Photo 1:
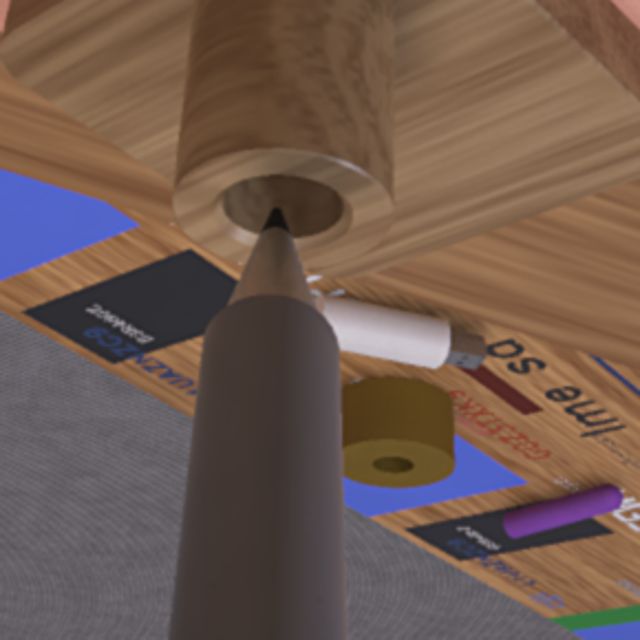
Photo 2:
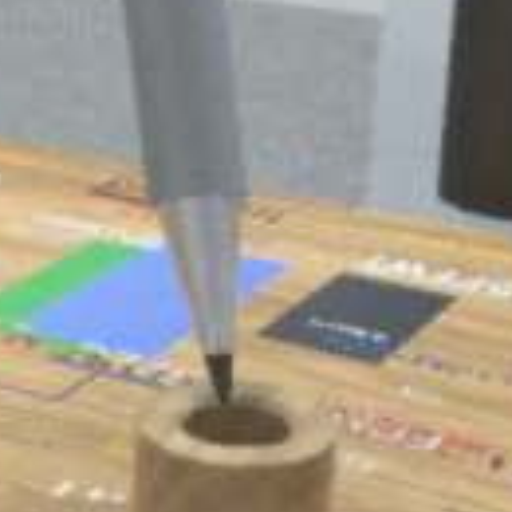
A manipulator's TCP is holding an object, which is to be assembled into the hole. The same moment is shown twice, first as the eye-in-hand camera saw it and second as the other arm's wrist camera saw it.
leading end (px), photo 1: (276, 212)
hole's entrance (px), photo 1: (282, 214)
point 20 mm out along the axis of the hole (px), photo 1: (275, 338)
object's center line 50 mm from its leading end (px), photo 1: (266, 442)
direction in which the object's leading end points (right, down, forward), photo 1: [0.07, -0.44, 0.90]
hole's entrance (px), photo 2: (236, 419)
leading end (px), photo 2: (225, 404)
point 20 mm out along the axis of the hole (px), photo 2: (243, 304)
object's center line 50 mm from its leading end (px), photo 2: (186, 101)
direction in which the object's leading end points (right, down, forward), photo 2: [0.12, 0.99, -0.07]
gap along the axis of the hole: 1.5 mm
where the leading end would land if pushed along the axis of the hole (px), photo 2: (224, 413)
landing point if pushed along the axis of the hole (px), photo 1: (277, 203)

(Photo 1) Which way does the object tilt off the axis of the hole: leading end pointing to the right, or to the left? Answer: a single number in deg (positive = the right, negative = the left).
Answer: -0.4

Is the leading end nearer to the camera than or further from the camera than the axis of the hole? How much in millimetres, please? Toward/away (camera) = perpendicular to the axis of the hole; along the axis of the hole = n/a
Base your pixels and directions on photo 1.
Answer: nearer, 2.8 mm

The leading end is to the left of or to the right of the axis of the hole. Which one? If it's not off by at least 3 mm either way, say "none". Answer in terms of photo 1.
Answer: none

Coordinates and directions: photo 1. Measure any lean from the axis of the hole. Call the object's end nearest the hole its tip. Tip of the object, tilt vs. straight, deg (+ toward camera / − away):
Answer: -26.9°

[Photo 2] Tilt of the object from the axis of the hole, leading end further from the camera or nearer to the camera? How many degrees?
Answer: nearer, 24.8°

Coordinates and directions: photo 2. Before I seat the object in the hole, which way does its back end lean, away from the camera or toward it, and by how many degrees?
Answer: Away from the camera, by 24.8 degrees.
